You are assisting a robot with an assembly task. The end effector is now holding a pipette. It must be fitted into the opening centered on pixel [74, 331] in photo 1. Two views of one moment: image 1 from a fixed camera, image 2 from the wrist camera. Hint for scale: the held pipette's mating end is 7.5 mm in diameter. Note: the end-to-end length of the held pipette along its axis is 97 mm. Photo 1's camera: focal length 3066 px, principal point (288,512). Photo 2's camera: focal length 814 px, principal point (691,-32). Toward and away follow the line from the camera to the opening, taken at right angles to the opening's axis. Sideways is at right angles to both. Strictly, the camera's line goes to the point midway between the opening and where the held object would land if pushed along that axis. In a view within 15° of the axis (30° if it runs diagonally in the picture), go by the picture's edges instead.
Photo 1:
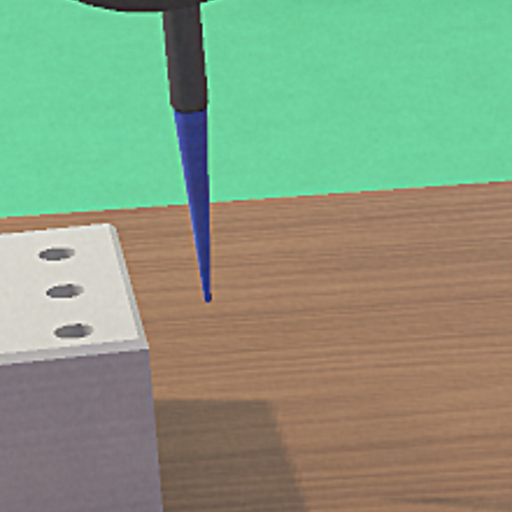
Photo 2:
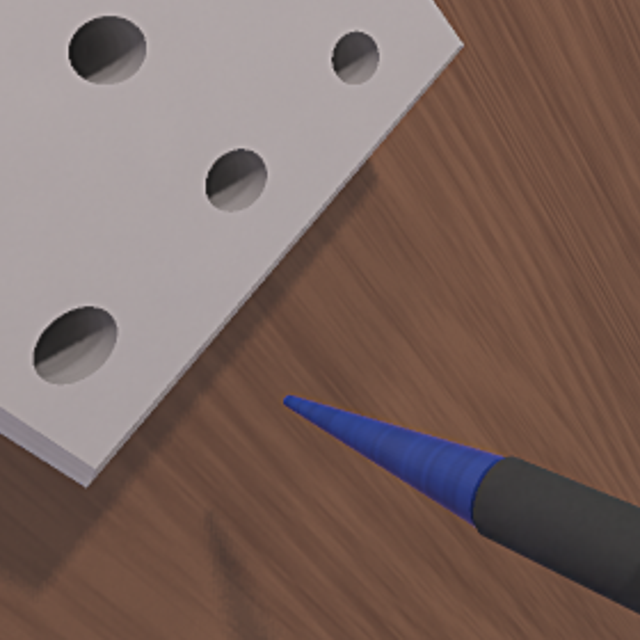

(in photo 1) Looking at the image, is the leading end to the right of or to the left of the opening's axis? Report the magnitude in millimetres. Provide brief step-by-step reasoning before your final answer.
Leading end at (207,300), opening at (74,331)
Gap along the axis ≈ 0.2 mm
Pushed straight in, it lands at (208,301)
Its miss has a component of 136.0 px to the right
Scale that way ≈ 4.56 px/mm
Offset = 136.0 / 4.56 = 29.8 mm
So: right, 29.8 mm

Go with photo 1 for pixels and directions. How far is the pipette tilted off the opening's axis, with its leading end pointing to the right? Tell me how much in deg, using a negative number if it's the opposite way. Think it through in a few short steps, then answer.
Leading end at (207,300)
50 mm back along its center line: (188,85)
If it were straight, that would be at (191,82)
The difference has a component of 3.6 px to the left
At about 4.67 px/mm, that's 3.6 / 4.67 = 0.8 mm
Its rear end leans asin(0.8 / 50) = 1° that way, so its leading end points to the right
So: 1

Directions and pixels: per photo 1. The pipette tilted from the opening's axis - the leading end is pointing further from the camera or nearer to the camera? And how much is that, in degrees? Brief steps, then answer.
Leading end at (207,300)
50 mm back along its center line: (188,85)
If it were straight, that would be at (191,82)
The difference has a component of 2.2 px nearer to the camera
At about 1.36 px/mm, that's 2.2 / 1.36 = 1.6 mm
Its rear end leans asin(1.6 / 50) = 2° that way, so its leading end points further from the camera
So: further, 2°

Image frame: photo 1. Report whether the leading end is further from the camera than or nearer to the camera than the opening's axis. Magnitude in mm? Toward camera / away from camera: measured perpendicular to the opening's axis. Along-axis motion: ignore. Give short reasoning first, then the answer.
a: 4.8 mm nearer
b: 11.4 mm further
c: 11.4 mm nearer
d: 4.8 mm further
Photo 1: leading end at (207,300), opening at (74,331)
Photo 2: leading end at (287,400), opening at (76,345)
Let g be the gap along the axis, d the offset away from photo 1's camera, and s the offset to the right in photo 1
s ≈ 29.8 mm
In photo 1 it looks 4.0 mm out along the axis: 0.93 g + 0.36 d - 0.01 s = 4.0
In photo 2 it looks -3.9 mm across the axis (down is positive): -0.97 d + 0.24 s = -3.9
Solving: g = 0.2 mm, d = 11.4 mm
So: b
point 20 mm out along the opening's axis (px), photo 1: (65,244)
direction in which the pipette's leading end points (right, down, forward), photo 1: [0.07, 0.89, 0.45]
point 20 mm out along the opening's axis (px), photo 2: (156,379)
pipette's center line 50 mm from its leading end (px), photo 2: (526,507)
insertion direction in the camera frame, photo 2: [-0.84, 0.06, 0.54]
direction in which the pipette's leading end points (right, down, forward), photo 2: [-0.82, 0.06, 0.57]
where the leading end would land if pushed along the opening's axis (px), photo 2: (287,400)
